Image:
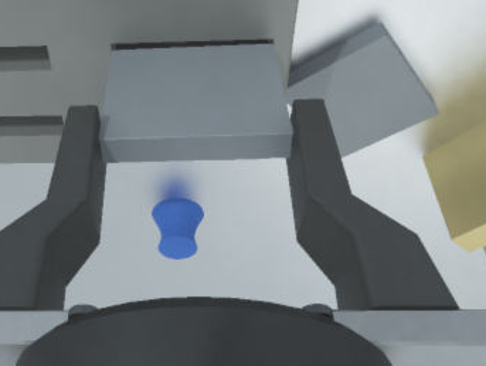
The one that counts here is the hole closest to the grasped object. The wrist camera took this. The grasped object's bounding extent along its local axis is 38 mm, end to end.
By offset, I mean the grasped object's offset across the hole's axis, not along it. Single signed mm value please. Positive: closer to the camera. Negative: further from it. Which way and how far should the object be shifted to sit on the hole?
-1.3
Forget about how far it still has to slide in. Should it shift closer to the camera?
No
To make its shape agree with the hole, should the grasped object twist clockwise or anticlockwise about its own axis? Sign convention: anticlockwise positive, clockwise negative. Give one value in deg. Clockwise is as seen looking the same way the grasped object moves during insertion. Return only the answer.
-1
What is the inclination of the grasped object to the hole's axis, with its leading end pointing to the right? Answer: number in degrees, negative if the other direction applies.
0
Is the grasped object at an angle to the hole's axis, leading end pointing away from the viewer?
Yes
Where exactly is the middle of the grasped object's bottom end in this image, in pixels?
(191, 58)
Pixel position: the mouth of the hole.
(191, 54)
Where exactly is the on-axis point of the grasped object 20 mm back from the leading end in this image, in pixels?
(193, 102)
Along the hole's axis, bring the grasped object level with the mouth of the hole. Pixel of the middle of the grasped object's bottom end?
(191, 50)
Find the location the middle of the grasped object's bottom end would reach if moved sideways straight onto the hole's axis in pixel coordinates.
(192, 62)
